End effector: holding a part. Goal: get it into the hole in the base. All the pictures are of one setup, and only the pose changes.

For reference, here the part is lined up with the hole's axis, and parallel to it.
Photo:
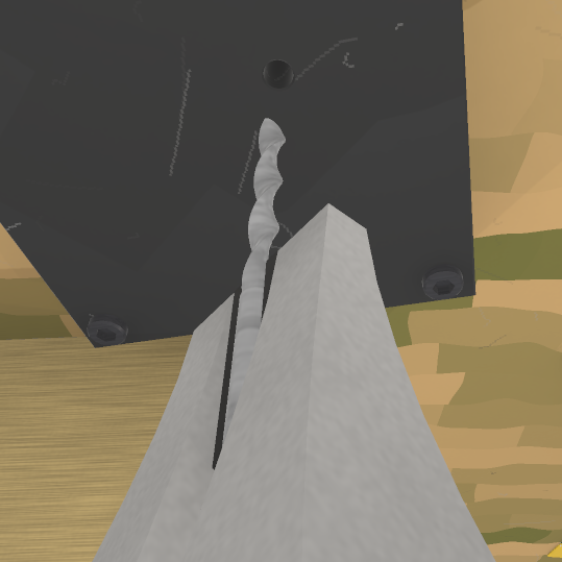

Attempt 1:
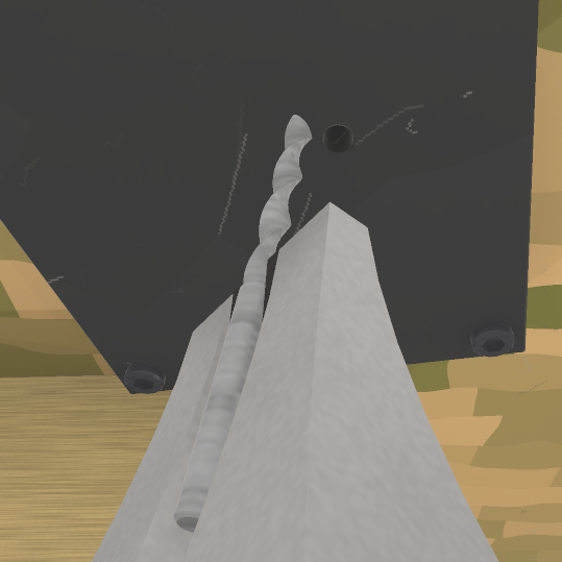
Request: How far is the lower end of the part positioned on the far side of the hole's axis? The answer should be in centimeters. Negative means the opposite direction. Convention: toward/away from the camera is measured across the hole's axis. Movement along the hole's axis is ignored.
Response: -0.35
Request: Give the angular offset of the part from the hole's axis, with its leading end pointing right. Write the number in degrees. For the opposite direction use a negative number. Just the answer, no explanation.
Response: +6
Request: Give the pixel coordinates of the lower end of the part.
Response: (301, 125)
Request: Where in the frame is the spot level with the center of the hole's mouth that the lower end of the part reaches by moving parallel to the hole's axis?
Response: (302, 111)
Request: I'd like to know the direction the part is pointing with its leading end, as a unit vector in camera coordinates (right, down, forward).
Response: [0.10, -0.76, 0.64]

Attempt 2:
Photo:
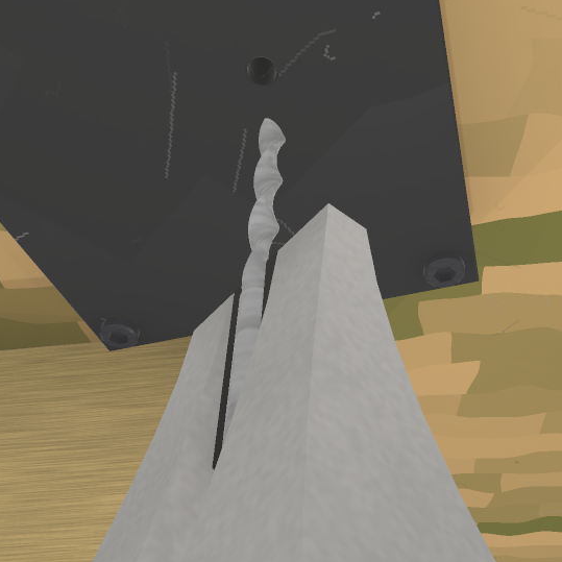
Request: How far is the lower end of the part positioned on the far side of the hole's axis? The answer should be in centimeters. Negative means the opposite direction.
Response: -0.08
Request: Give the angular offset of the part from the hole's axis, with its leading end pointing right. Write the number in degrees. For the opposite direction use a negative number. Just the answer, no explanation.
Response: 0
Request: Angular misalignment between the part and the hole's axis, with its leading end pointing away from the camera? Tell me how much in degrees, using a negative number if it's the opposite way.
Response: 0
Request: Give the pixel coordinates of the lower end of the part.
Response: (273, 128)
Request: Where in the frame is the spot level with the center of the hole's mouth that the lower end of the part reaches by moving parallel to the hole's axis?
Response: (278, 69)
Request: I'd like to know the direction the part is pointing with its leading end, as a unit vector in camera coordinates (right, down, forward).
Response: [-0.02, -0.76, 0.64]

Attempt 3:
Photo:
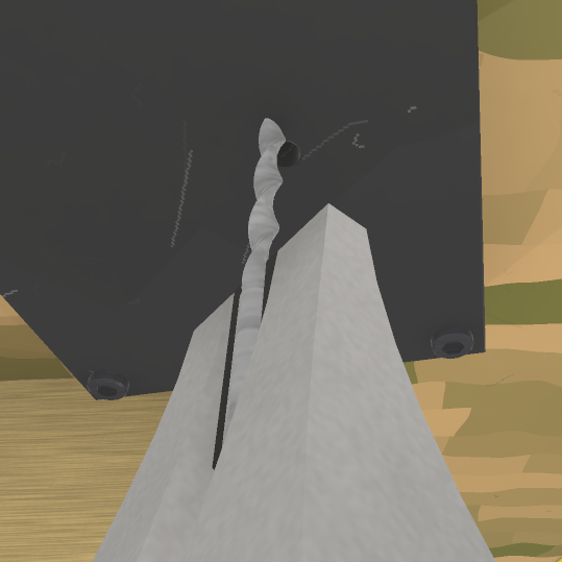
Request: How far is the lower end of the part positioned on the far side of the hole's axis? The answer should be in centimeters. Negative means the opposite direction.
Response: -0.41
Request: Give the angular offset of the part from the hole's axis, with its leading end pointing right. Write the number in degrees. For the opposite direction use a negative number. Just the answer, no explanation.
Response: 0
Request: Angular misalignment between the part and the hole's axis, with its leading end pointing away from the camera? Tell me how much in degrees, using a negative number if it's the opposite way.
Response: +2
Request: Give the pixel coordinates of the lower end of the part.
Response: (273, 128)
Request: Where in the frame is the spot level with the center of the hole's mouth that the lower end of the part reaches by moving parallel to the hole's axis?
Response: (273, 124)
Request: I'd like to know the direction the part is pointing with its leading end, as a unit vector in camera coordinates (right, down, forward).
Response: [-0.02, -0.76, 0.64]

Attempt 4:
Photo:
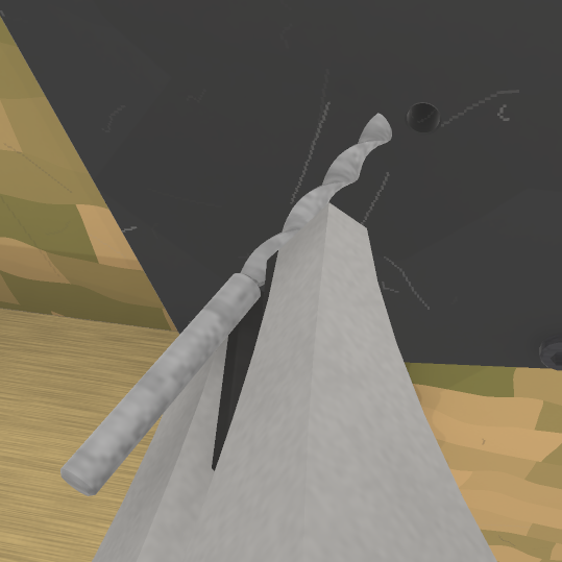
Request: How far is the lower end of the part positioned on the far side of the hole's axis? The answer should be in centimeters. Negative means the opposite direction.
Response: -0.07
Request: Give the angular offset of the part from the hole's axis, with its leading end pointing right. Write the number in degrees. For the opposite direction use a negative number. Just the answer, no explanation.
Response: +17
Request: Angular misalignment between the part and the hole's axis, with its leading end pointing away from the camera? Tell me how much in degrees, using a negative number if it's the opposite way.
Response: -4
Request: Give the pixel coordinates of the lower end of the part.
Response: (384, 125)
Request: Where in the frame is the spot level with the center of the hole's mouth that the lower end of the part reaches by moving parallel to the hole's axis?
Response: (390, 105)
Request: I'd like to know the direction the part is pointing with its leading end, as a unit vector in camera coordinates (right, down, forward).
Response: [0.48, -0.70, 0.53]
